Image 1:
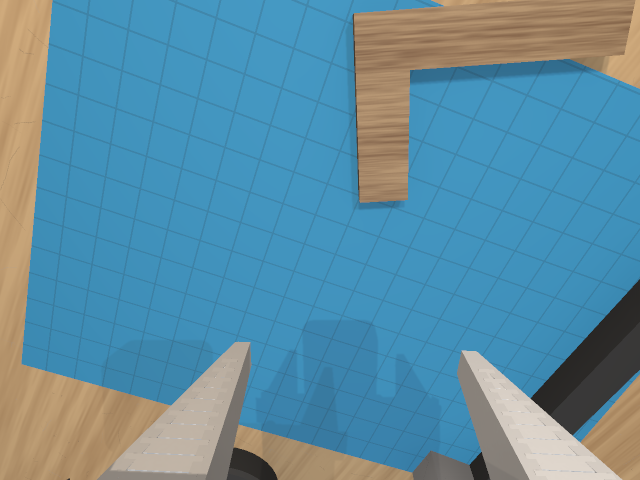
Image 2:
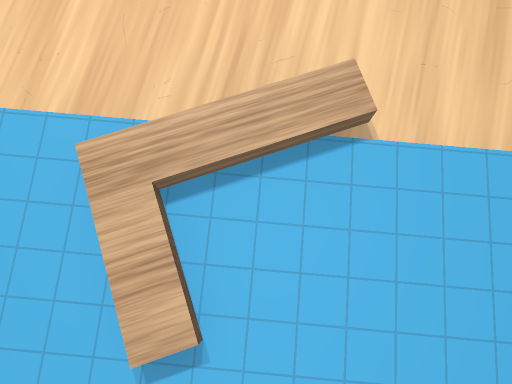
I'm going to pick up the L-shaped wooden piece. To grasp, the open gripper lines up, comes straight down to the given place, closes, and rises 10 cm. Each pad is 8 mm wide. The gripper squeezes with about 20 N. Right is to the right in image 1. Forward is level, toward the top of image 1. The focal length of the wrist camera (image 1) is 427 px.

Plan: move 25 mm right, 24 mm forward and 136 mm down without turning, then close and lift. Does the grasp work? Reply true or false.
false

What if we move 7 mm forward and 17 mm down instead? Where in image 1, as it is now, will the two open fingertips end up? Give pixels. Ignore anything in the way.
(258, 302) and (447, 310)

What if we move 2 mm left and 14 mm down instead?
(250, 325) and (439, 332)

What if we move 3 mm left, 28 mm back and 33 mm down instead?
(263, 355) and (419, 361)

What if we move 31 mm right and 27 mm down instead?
(353, 303) and (527, 310)

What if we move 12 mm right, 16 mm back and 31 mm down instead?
(301, 333) and (464, 339)

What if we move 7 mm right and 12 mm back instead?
(276, 386) and (476, 394)

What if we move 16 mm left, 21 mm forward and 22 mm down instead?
(208, 254) and (398, 261)

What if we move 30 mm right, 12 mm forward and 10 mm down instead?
(354, 302) and (557, 310)
